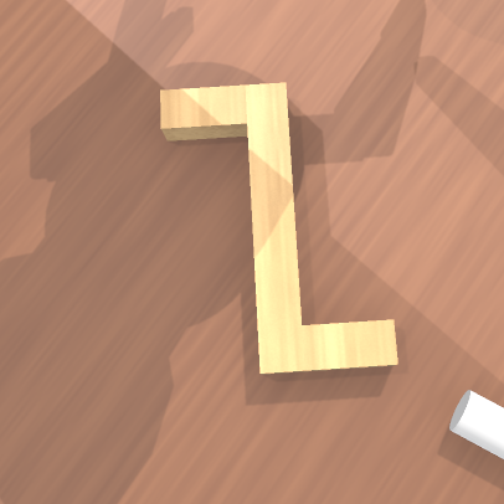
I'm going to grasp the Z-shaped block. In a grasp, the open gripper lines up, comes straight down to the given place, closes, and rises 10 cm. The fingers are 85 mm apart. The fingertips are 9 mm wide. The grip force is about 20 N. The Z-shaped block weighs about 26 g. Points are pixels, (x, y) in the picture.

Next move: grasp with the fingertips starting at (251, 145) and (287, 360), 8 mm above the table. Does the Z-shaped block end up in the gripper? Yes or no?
No
